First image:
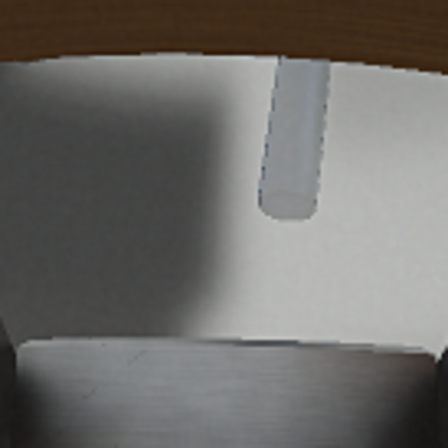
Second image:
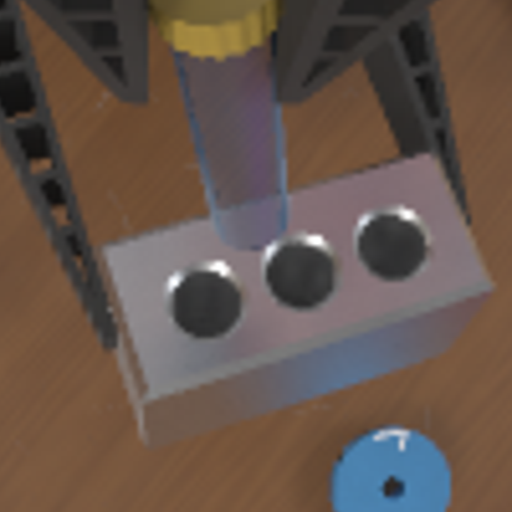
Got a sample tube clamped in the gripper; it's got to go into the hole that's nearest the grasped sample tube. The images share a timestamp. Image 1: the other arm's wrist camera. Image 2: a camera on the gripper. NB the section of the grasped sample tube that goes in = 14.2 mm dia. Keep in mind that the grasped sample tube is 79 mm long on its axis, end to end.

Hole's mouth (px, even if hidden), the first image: (321, 370)
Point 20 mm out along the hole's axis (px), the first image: (319, 288)
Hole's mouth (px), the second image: (206, 301)
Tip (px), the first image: (286, 208)
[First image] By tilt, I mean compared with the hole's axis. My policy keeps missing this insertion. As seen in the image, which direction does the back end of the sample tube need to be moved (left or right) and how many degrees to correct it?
Left, 7 degrees
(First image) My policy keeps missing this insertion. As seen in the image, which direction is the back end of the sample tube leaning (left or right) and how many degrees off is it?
Right, 7 degrees
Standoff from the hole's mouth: 41 mm
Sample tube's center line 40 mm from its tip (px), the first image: (302, 83)
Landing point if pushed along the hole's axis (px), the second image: (238, 292)
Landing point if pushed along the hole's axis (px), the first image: (289, 369)
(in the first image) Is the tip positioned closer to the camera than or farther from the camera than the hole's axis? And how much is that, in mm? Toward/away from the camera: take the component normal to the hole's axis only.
Closer, 1 mm
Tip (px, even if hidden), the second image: (250, 216)
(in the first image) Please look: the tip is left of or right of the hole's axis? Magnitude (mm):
Left, 7 mm
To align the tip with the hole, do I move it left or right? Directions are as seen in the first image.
Right
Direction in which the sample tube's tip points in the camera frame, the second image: [0.10, 0.39, 0.91]
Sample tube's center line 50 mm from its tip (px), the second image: (230, 82)
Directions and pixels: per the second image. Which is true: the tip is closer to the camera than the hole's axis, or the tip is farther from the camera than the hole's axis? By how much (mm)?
Farther, 3 mm
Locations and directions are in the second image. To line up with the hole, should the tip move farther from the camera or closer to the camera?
Closer
